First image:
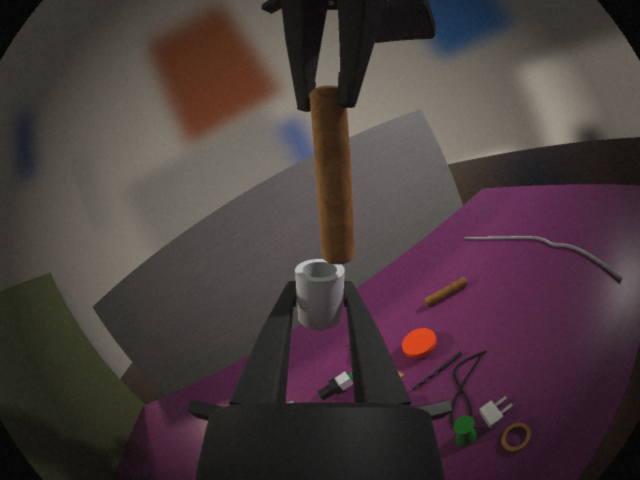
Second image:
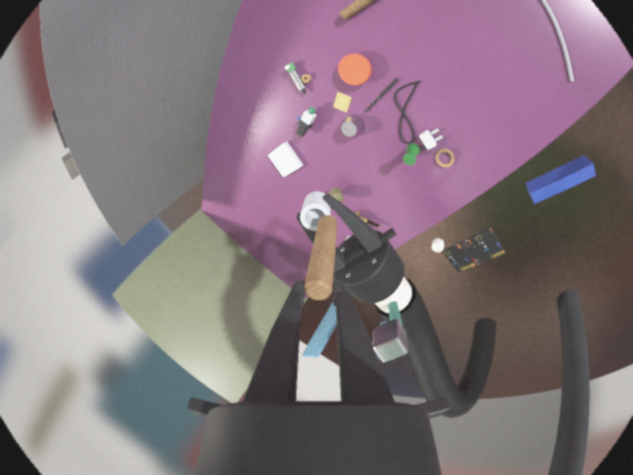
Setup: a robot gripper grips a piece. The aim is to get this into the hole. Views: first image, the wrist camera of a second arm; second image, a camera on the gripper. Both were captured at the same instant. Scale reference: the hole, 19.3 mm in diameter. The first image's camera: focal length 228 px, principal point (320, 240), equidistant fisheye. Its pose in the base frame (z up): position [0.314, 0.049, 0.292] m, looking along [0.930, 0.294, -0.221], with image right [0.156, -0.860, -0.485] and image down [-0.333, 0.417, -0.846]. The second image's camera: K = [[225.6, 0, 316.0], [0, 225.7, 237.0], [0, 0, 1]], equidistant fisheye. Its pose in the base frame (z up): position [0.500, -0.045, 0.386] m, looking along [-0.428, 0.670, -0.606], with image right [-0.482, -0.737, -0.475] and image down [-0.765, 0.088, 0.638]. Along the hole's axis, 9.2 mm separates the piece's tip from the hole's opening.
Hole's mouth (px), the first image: (319, 269)
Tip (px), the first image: (338, 259)
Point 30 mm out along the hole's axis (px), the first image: (319, 216)
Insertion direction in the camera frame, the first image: [0.00, 0.94, 0.34]
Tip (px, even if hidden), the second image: (328, 222)
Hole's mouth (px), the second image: (315, 217)
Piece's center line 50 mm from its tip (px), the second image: (322, 257)
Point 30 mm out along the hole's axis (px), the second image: (313, 234)
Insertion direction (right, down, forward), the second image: [0.06, -0.51, 0.86]
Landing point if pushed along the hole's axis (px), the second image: (328, 217)
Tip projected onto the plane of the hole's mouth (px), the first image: (337, 274)

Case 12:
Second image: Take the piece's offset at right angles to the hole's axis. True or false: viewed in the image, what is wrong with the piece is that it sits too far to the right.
True

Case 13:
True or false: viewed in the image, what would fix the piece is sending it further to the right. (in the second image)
False

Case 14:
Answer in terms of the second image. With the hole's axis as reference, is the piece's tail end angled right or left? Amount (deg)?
Left, 3°

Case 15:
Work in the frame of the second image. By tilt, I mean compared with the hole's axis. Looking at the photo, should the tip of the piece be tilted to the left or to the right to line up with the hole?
To the left.

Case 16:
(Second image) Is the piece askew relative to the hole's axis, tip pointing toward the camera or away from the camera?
Toward

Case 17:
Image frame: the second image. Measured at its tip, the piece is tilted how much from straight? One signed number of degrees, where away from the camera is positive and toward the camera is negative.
-2°

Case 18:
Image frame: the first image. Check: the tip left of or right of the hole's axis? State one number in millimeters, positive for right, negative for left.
9.8

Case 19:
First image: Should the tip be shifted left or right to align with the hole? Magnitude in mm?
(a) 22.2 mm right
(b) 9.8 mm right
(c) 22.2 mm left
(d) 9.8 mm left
d

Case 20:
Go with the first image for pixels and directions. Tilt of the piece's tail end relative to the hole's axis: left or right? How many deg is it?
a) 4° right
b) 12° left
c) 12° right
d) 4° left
d

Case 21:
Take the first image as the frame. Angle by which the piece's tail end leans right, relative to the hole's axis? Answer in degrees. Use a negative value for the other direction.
-4
